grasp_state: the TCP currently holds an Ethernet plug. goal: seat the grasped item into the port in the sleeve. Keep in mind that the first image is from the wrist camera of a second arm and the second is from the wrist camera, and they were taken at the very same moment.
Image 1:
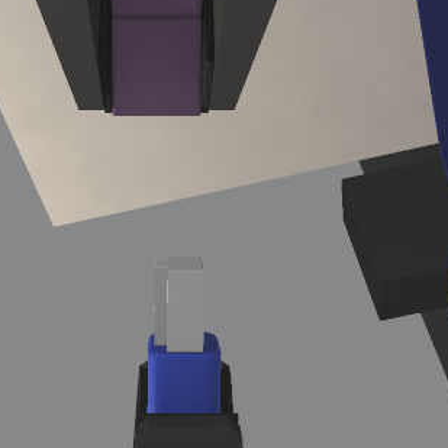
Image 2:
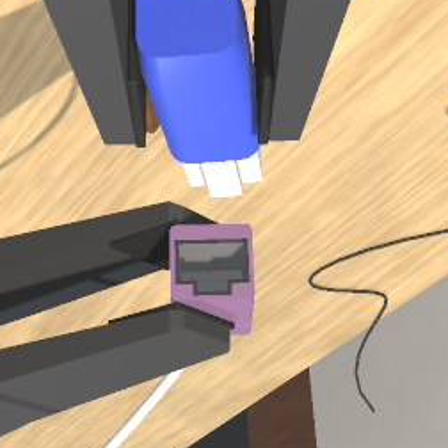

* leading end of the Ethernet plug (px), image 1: [184, 263]
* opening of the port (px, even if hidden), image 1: [156, 108]
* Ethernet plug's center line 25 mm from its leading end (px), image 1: [183, 394]
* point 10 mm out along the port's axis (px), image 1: [156, 163]
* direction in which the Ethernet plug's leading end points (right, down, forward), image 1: [0.01, -1.00, -0.06]
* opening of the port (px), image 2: [211, 261]
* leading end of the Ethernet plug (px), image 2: [226, 166]
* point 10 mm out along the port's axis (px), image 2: [211, 241]
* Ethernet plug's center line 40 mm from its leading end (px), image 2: [191, 32]
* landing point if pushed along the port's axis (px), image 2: [224, 235]
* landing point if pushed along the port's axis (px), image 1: [185, 105]

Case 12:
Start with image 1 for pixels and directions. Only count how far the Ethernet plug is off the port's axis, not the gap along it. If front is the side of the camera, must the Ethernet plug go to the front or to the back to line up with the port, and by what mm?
To the front, 2.6 mm.

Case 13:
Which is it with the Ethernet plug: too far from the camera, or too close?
Too far from the camera, 2.6 mm.

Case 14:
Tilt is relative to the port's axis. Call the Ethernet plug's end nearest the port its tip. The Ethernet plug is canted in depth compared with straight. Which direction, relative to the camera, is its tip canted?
Away from the camera

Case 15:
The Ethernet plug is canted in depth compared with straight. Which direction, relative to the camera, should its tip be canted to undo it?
Toward the camera

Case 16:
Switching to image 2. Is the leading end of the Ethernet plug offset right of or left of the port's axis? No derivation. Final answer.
right

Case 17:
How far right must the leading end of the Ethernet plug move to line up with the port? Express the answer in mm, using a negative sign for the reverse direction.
-2.4
